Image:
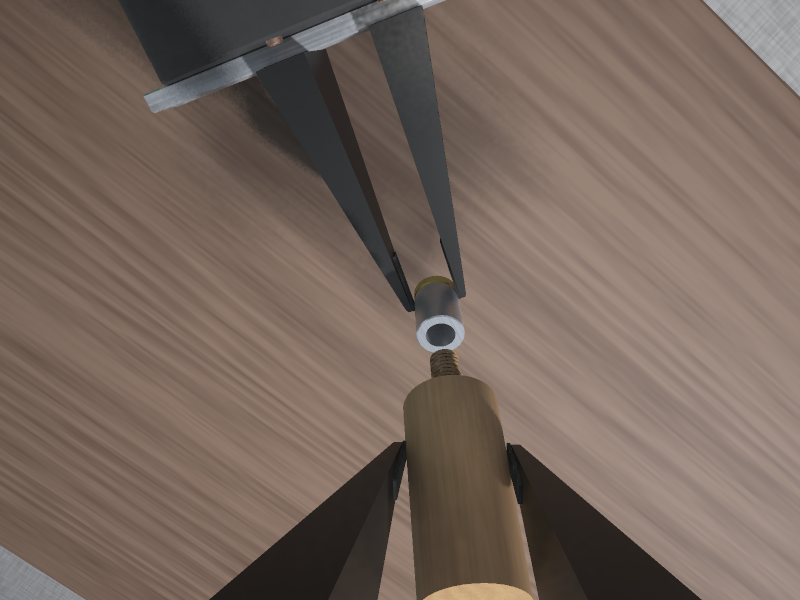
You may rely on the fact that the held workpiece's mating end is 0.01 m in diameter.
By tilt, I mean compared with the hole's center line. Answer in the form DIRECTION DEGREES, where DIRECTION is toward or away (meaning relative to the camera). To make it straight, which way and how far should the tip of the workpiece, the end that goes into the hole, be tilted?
away 3.0
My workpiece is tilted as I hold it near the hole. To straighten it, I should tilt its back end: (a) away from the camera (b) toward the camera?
b
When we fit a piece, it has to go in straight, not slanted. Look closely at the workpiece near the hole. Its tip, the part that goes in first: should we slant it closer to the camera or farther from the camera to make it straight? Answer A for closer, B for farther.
B
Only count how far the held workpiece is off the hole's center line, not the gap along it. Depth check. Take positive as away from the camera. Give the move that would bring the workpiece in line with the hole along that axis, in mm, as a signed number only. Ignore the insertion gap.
+3
